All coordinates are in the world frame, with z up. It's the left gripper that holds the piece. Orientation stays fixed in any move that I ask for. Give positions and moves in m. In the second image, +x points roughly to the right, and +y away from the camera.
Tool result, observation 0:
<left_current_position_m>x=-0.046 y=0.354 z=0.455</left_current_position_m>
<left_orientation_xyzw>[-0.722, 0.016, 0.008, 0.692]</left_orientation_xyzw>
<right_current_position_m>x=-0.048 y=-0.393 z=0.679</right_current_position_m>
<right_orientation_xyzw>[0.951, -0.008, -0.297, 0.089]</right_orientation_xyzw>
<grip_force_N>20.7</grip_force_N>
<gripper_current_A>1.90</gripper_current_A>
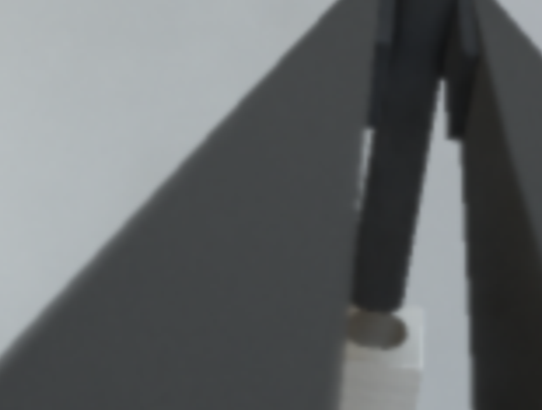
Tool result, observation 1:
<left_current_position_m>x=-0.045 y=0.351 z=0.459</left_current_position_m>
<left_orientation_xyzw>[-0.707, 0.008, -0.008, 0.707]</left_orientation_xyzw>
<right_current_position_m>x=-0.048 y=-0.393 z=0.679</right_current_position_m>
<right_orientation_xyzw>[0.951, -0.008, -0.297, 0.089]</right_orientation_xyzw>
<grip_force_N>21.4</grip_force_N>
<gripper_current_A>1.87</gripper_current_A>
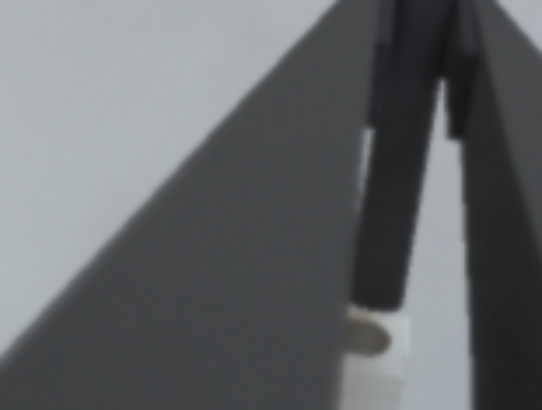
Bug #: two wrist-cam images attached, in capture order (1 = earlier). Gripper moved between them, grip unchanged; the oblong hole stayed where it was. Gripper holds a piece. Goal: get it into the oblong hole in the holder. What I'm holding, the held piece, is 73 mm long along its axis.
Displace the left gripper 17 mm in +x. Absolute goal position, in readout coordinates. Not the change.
x=-0.028 y=0.351 z=0.459
